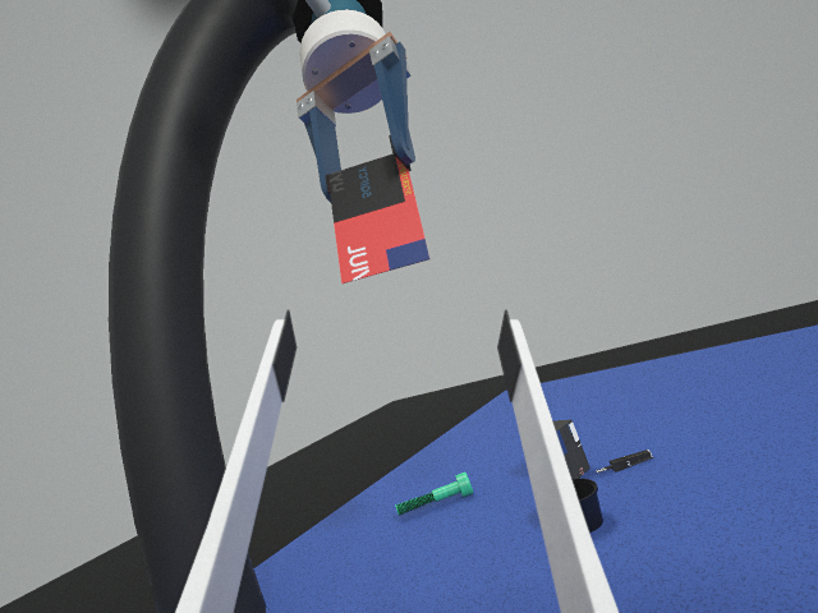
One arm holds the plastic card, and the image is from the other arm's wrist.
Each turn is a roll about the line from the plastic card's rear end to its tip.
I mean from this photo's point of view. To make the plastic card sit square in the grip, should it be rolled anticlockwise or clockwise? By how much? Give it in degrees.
Anticlockwise, 18 deg

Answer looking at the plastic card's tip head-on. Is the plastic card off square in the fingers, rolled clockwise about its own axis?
Yes
